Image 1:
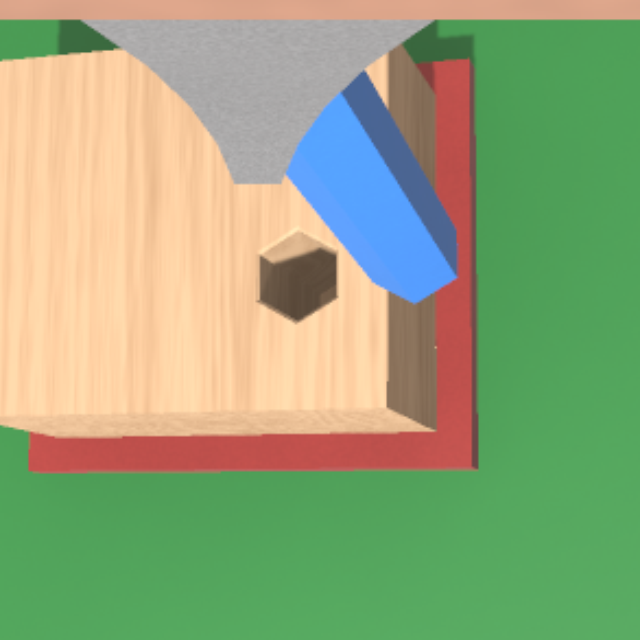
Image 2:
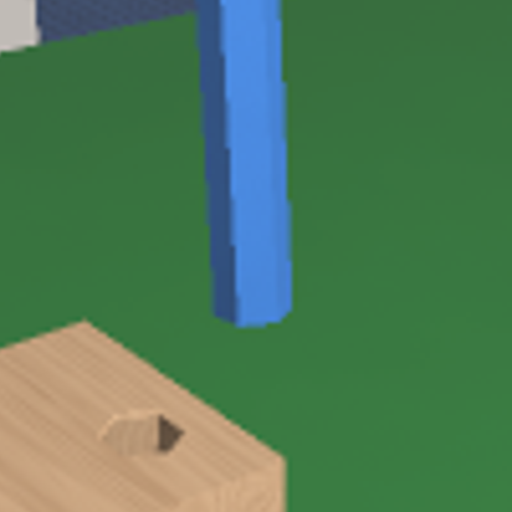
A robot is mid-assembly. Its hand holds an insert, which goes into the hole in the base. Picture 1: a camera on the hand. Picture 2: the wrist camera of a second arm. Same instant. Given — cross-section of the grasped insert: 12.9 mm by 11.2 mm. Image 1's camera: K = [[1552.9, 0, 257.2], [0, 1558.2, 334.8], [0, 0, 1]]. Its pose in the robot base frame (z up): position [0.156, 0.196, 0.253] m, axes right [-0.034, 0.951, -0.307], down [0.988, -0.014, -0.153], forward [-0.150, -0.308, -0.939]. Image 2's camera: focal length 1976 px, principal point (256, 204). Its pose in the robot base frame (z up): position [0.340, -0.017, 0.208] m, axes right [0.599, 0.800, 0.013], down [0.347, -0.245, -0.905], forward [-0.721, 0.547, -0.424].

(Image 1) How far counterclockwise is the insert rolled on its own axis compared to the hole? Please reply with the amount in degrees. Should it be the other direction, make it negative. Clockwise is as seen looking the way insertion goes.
+1

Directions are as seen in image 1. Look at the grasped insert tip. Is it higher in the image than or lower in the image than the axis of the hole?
lower
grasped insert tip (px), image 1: (414, 256)
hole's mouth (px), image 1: (297, 274)
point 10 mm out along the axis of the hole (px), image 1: (276, 261)
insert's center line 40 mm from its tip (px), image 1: (338, 145)
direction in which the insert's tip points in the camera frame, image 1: [0.30, 0.25, 0.92]
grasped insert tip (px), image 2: (253, 311)
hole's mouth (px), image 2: (142, 432)
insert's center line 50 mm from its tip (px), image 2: (238, 11)
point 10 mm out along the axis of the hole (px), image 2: (141, 378)
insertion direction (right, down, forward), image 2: [-0.01, 0.91, 0.42]
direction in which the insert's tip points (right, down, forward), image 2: [0.05, 0.94, 0.35]
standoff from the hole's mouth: 16.1 mm
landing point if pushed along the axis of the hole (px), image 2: (252, 397)
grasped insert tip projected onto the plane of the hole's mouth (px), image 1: (439, 279)

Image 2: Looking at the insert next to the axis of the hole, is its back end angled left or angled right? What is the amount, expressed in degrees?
left, 3 deg

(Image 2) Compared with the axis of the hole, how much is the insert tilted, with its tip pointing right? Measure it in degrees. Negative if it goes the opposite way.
+3
